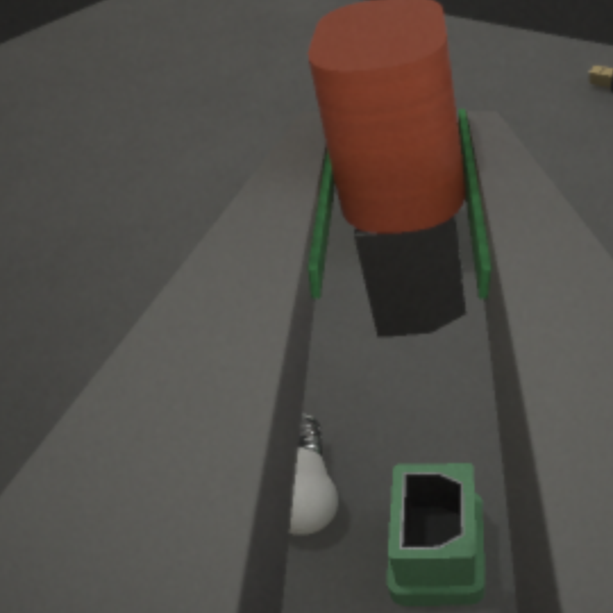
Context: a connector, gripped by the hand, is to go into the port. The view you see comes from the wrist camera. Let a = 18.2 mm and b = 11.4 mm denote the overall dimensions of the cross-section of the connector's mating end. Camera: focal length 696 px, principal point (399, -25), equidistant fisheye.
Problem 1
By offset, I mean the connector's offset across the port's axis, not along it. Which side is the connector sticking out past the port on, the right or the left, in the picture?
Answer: right

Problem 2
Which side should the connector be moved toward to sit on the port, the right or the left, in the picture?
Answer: left

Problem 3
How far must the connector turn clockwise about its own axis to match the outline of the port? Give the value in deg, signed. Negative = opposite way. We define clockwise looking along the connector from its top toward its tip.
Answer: 2

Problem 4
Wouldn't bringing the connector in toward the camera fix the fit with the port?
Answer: No

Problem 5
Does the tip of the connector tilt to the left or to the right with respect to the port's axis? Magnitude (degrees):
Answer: right, 3 deg

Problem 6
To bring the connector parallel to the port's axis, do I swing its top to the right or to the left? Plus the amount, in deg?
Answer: right, 3 deg

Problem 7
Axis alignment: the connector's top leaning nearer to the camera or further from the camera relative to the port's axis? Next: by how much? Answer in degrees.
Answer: further, 2 deg

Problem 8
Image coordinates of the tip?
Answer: (421, 287)

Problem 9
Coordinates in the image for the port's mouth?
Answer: (432, 509)

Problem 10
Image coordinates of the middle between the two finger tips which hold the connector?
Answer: (399, 123)

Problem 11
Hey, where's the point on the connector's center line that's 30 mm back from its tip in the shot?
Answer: (389, 97)

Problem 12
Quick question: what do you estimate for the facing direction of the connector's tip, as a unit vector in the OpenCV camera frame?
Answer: [0.14, 0.95, 0.30]

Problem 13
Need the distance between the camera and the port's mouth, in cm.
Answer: 16.3 cm

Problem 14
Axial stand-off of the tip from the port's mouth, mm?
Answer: 77 mm

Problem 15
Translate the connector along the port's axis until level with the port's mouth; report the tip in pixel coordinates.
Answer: (443, 524)
